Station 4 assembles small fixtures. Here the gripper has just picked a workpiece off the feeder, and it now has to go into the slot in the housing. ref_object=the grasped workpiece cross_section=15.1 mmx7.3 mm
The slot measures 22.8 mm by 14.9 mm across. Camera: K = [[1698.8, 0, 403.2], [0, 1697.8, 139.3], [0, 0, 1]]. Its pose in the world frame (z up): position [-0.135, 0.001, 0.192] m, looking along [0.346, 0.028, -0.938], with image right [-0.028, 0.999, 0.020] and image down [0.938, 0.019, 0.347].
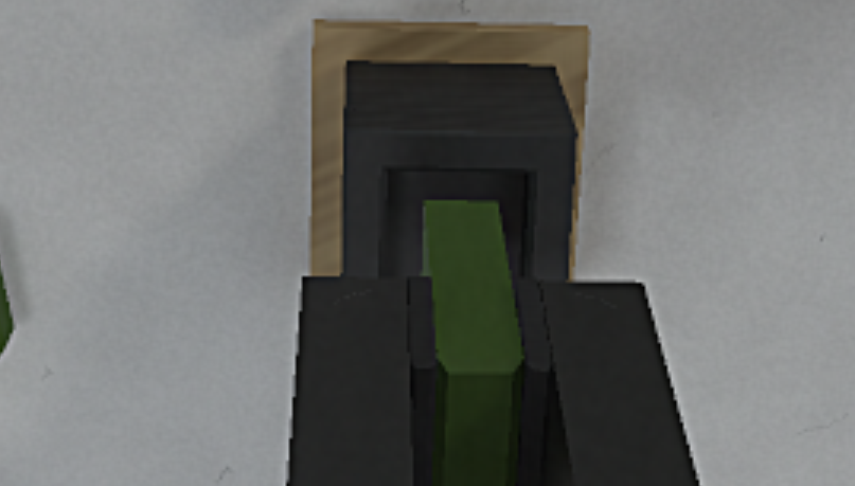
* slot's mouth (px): (455, 273)
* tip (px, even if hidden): (457, 263)
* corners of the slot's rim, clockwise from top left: (387, 173), (530, 175), (519, 370), (382, 368)
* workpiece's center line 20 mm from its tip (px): (468, 367)
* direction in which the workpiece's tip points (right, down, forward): [-0.02, -0.40, 0.92]
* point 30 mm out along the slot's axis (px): (471, 414)
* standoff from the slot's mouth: 7.5 mm
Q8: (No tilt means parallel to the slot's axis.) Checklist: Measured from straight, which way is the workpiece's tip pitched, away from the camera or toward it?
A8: The tip is pitched 3° toward the camera.
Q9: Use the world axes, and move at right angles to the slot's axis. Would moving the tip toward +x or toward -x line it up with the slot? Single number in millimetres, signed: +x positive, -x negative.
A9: 4.6
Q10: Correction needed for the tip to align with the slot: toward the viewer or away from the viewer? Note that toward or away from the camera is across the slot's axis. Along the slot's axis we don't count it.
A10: away
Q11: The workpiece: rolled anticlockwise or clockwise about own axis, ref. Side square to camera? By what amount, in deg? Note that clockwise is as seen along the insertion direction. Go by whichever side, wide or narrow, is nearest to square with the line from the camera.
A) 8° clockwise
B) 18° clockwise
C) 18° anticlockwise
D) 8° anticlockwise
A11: A
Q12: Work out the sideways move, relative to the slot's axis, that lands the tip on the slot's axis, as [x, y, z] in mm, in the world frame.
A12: [4.6, 0.3, 0.0]
